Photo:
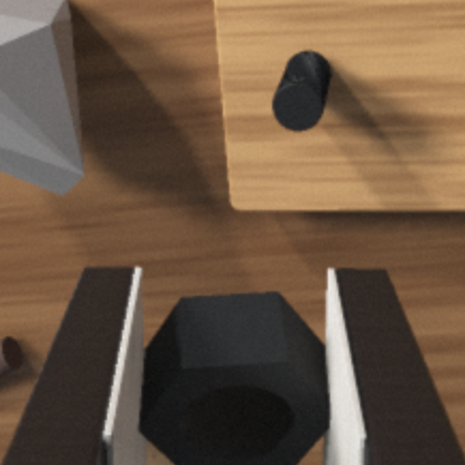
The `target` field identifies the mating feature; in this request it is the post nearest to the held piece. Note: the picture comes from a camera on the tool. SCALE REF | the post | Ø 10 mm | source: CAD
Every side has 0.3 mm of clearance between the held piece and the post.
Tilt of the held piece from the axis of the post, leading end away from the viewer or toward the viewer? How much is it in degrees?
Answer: toward, 15°
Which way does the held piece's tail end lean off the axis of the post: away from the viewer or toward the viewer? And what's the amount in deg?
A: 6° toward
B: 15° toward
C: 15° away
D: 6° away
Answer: C
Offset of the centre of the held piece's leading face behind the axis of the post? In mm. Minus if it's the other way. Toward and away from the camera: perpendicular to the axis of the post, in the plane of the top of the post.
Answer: -5.4
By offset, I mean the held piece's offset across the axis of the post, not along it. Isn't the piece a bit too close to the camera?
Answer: Yes
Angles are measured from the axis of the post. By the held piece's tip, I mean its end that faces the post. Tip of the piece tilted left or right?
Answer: Left
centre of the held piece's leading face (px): x=232, y=349
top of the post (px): x=297, y=107
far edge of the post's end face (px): x=290, y=130
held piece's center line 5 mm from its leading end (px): x=235, y=391
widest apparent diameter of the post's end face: 51 px
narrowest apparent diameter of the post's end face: 48 px
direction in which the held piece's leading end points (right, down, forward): [-0.04, -0.52, 0.85]
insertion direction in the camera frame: [0.18, -0.22, 0.96]
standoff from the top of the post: 91.9 mm
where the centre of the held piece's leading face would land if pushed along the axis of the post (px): x=311, y=83
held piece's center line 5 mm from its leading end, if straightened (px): x=223, y=378
